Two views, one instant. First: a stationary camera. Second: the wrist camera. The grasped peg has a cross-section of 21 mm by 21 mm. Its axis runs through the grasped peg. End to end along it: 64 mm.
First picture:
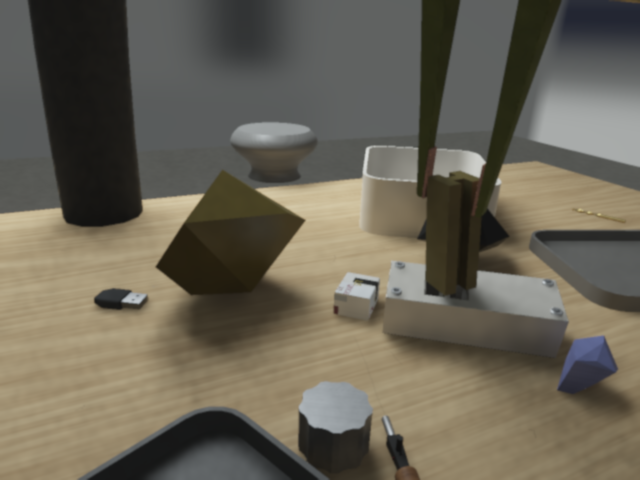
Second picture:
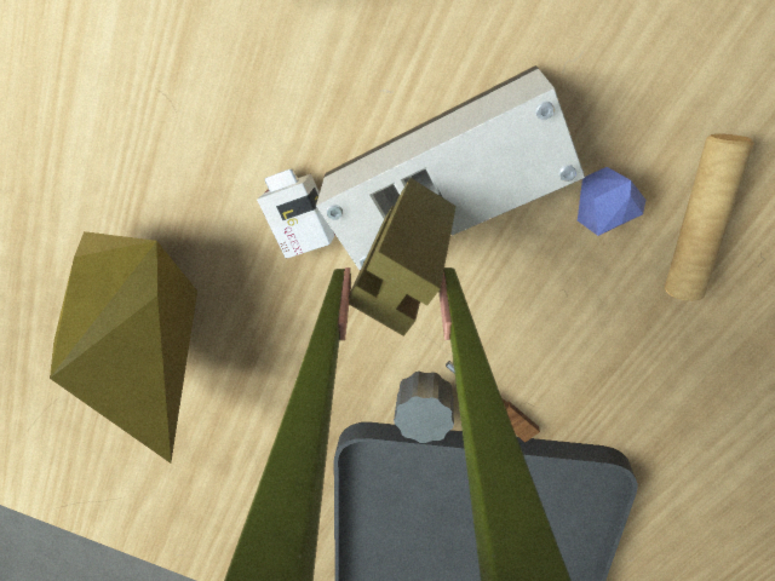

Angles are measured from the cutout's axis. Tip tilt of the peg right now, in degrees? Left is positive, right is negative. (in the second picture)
-9°
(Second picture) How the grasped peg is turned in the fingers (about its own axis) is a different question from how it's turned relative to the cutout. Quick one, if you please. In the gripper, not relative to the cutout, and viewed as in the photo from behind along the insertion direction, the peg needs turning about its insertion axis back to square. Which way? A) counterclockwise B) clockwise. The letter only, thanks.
A
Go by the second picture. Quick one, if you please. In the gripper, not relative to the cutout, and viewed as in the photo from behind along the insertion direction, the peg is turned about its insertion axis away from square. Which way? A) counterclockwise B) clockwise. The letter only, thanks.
B
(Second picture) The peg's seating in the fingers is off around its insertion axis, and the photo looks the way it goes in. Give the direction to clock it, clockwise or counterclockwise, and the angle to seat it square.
counterclockwise, 31°
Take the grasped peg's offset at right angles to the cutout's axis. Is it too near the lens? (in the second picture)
No
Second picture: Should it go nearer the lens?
Yes
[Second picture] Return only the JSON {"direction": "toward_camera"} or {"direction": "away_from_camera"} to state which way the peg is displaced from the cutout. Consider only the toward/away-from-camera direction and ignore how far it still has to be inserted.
{"direction": "away_from_camera"}
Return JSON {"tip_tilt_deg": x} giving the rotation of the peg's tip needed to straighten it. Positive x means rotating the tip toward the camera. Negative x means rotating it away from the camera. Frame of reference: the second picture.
{"tip_tilt_deg": 5}
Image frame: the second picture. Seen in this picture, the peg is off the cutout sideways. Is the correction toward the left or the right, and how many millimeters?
Toward the left, 3 mm
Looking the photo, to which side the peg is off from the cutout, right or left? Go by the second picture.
Right
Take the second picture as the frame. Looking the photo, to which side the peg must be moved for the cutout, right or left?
Left
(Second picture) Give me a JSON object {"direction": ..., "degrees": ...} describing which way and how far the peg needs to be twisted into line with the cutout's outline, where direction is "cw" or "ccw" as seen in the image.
{"direction": "cw", "degrees": 33}
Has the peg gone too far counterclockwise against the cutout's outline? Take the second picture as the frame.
Yes
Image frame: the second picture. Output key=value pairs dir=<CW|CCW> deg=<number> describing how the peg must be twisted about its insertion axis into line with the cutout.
dir=CW deg=33
